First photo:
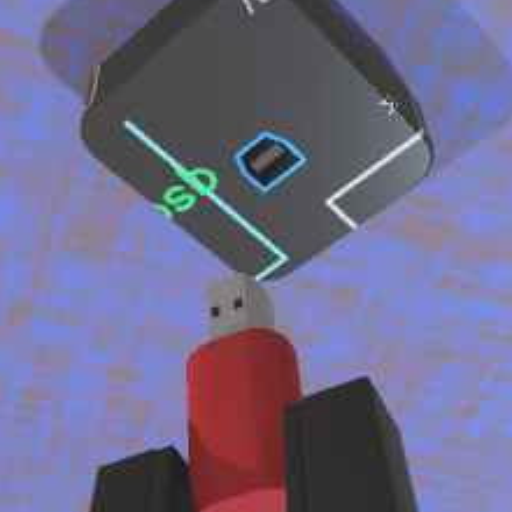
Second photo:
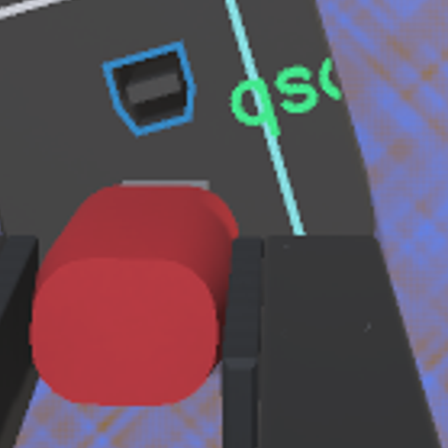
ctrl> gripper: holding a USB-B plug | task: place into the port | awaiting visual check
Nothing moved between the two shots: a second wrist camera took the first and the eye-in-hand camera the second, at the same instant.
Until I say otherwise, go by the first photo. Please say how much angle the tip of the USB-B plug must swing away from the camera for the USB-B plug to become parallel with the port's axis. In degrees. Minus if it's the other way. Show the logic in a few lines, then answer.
If it were straight, the USB-B plug would be seen about 41° from end-on
It's seen about 48° from end-on
Its back end leans 48 - 41 = 7° further from the camera, so its tip points nearer to the camera
Answer: 7

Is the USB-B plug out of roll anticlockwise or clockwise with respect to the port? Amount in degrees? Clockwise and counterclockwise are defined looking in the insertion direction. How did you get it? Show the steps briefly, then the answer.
Across its tip, its midline runs from [211, 302] to [261, 283]
Matched to the port, that would run from [216, 306] to [257, 279]
So it's rolled about 16° clockwise
Answer: clockwise, 16°

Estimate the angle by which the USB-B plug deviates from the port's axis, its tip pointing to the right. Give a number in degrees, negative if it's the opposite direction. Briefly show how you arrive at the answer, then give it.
Tip at [236, 292]
30 mm back along its center line: [250, 473]
If it were straight, that would be at [241, 457]
The difference has a component of 7.1 px to the right
At about 8.26 px/mm, that's 7.1 / 8.26 = 0.9 mm
Its back end leans asin(0.9 / 30) = 2° that way, so its tip points to the left
Answer: -2

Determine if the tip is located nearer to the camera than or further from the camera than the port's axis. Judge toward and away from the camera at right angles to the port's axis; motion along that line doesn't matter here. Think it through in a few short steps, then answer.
The first photo: tip at [236, 292], port at [267, 160]
The second photo: tip at [165, 219], port at [152, 90]
Let g be the gap along the axis, d the offset away from the first photo's camera, and s the offset to the right in the first photo
s ≈ -6.1 mm
In the first photo it looks 18.5 mm out along the axis: 0.55 g + 0.83 d + 0.03 s = 18.5
In the second photo it looks 10.2 mm out along the axis: 0.25 g - 0.97 d + 0.03 s = 10.2
Solving: g = 36.1 mm, d = -1.4 mm
Answer: nearer
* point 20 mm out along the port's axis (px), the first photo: [273, 230]
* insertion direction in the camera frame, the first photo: [-0.03, -0.62, 0.79]
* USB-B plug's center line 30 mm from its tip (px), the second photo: [132, 308]
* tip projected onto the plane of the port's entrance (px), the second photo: [194, 121]
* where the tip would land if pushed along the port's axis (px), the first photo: [231, 155]

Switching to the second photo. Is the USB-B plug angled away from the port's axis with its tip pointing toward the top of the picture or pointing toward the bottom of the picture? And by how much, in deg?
down, 6°

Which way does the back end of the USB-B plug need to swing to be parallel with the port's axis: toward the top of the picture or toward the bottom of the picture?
down
